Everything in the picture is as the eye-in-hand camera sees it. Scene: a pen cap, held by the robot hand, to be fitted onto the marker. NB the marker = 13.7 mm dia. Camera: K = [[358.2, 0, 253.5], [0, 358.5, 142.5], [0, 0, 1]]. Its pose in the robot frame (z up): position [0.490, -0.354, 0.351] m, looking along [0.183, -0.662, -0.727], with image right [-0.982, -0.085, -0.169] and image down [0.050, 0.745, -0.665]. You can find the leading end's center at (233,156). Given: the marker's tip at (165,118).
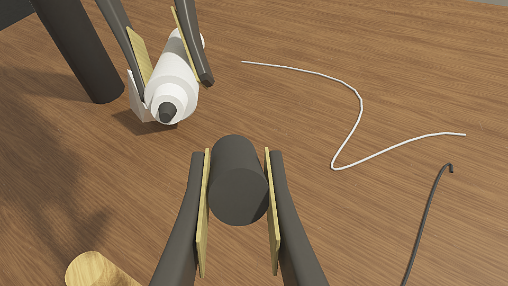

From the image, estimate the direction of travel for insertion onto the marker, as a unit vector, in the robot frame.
[0.22, -0.93, -0.28]
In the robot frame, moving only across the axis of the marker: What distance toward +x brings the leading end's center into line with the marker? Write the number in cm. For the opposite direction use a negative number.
2.12
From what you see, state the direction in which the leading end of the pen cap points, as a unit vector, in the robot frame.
[0.26, -0.82, -0.51]
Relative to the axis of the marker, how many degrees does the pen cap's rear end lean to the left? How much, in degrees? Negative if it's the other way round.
1
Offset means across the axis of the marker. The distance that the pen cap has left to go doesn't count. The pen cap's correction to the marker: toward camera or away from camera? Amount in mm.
Toward camera, 11.9 mm.
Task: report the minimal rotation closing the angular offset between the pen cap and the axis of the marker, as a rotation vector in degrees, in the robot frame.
[-14, -2, -4]
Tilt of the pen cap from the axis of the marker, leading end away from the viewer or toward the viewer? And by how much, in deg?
Away, 15°
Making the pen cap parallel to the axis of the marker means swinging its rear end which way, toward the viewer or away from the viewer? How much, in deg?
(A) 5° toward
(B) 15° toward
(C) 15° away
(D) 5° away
C
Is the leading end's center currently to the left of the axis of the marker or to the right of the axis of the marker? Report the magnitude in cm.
Right, 2.62 cm
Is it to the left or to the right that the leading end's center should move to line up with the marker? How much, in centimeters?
Left, 2.62 cm
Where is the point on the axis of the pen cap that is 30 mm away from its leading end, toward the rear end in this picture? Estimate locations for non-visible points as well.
(237,185)
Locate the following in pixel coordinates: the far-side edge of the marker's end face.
(165,123)
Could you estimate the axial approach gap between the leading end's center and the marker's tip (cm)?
0.32 cm
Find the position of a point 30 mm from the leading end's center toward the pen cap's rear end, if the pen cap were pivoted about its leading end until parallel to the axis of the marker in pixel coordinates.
(237,207)
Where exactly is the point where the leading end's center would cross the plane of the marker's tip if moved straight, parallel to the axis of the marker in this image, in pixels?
(233,151)
